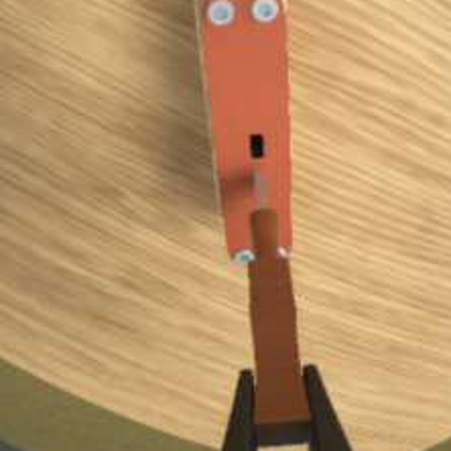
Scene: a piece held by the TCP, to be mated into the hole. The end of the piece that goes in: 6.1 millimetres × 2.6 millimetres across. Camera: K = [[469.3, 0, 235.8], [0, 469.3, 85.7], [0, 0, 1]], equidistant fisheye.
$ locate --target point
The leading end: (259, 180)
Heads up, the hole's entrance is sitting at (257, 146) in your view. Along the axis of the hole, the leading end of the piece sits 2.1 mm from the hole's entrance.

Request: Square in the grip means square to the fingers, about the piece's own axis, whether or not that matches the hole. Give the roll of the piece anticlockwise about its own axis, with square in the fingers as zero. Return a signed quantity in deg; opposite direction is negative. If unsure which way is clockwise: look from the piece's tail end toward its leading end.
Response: 0
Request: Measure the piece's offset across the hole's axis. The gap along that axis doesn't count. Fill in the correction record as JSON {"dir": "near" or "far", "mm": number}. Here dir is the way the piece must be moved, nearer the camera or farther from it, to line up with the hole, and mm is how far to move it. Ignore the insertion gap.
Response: {"dir": "near", "mm": 9}
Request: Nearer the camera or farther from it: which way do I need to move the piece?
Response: Nearer the camera.
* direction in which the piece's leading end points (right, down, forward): [-0.02, -0.46, 0.89]
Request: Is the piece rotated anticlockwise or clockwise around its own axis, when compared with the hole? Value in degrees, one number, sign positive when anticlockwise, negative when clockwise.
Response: 0
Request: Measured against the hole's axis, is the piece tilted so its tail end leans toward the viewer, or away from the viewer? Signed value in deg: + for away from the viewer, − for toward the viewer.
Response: 2
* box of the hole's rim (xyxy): [249, 133, 264, 158]
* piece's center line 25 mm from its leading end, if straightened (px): (266, 251)
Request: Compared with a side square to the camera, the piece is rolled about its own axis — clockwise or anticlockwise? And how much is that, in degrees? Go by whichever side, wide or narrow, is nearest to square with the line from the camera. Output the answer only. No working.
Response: 1° clockwise
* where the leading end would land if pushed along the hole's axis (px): (259, 175)
